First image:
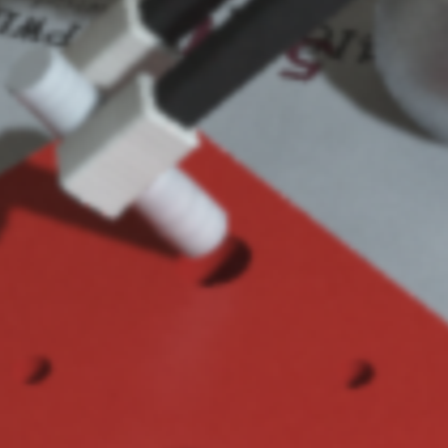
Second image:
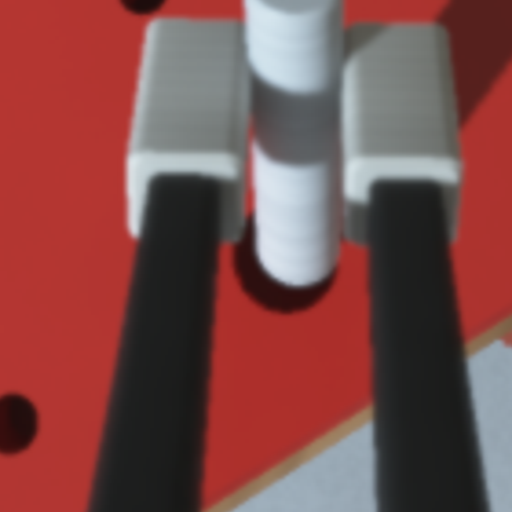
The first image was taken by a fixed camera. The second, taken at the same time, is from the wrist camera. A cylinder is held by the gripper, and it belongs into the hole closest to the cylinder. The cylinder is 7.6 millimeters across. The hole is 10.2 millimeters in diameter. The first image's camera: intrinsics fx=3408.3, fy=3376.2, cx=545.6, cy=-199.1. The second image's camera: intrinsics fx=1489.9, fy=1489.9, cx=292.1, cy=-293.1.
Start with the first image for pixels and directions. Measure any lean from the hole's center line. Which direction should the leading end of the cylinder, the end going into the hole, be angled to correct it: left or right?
left

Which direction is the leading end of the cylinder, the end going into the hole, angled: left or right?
right

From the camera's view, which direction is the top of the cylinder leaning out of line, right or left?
Left

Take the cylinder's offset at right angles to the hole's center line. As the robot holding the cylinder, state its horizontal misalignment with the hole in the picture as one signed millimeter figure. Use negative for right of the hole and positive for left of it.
+1 mm

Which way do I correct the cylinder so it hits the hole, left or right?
right

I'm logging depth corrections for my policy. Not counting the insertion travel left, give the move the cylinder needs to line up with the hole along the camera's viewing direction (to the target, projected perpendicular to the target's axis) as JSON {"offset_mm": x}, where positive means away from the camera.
{"offset_mm": -1}

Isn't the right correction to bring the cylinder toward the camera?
Yes

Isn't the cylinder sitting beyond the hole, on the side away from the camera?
Yes

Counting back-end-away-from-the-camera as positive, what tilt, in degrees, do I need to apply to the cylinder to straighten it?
3.0 degrees

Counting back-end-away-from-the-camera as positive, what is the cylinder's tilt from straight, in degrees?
-3.0 degrees

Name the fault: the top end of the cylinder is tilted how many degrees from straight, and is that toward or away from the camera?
3.0 degrees toward the camera
